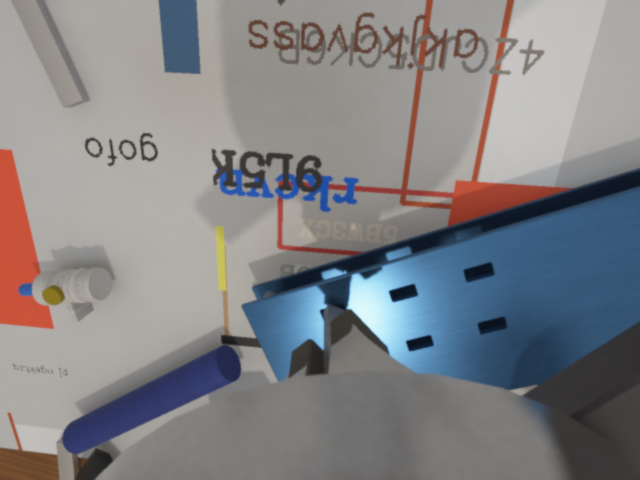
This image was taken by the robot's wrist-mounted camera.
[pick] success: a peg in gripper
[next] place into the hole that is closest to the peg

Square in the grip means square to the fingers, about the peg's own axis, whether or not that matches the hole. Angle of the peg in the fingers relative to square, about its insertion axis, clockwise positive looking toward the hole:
-26°
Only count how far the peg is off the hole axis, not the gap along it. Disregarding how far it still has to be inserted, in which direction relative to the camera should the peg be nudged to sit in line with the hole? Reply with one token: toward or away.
away
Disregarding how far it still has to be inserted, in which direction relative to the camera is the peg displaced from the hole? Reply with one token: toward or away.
toward
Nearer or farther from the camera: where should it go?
farther
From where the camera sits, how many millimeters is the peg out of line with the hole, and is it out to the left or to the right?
0.9 mm, to the right
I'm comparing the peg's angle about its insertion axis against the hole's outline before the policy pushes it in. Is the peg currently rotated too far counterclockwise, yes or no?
No.
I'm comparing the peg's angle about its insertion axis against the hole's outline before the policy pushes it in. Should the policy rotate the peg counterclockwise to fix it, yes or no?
Yes.
